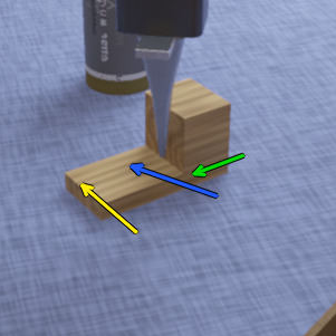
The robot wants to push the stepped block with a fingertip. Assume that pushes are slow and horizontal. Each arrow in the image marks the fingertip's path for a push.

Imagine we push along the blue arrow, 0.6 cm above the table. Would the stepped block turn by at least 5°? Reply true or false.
true
